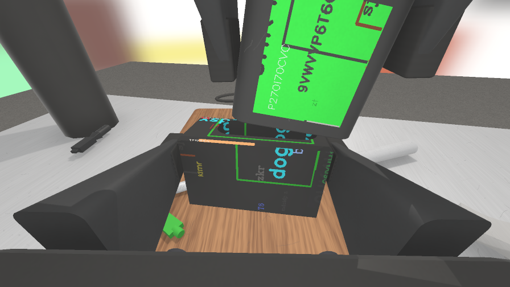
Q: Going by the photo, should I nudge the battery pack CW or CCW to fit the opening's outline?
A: Nudge it 6° CW.
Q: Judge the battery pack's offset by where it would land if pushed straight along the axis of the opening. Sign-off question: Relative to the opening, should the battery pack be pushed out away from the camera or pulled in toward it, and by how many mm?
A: Out away from the camera, 20 mm
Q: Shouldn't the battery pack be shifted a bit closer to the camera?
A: No
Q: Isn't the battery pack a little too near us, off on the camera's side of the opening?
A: Yes
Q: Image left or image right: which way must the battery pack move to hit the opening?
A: Image left
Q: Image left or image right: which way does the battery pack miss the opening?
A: Image right
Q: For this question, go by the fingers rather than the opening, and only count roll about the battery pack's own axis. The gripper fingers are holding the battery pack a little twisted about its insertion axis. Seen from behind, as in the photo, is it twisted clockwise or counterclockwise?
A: Counterclockwise
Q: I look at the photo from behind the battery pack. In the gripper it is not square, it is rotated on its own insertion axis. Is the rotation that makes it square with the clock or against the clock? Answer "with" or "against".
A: with
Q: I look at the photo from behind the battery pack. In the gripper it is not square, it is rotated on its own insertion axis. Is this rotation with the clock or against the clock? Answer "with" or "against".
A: against
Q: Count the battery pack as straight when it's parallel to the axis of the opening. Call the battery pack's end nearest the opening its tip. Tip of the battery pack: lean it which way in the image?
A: Right
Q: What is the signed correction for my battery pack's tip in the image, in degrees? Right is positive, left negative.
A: 9°
